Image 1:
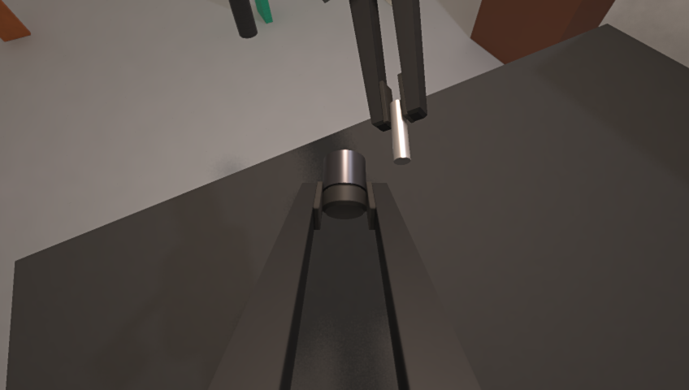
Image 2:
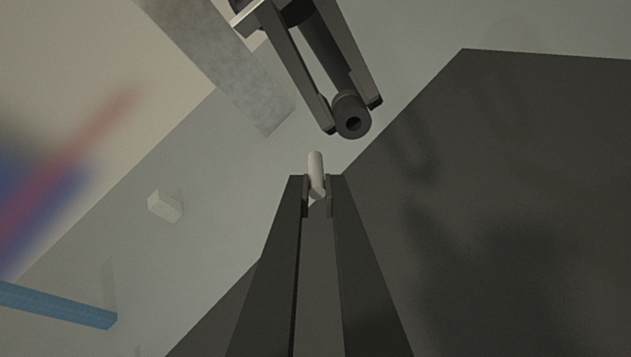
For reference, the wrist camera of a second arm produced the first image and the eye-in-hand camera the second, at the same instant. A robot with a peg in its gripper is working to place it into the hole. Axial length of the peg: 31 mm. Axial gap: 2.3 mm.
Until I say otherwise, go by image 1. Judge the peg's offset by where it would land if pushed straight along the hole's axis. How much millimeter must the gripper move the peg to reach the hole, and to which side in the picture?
25.5 mm to the left

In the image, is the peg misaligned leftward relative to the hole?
No

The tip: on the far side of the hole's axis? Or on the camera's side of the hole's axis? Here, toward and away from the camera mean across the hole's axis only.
far side

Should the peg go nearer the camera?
Yes

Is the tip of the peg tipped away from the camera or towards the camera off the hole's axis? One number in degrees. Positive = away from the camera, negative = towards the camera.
3

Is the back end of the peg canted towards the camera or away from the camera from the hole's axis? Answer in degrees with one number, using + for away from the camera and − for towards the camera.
-3
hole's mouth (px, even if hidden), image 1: (344, 161)
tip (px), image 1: (402, 161)
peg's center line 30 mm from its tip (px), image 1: (397, 106)
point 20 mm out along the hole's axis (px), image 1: (344, 124)
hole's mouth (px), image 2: (353, 123)
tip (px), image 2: (315, 156)
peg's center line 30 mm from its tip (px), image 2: (317, 191)
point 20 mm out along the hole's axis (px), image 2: (360, 144)
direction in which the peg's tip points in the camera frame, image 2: [-0.03, -0.58, 0.81]
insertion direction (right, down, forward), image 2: [-0.05, -0.62, 0.79]
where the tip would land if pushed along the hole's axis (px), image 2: (314, 154)
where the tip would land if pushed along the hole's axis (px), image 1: (402, 165)
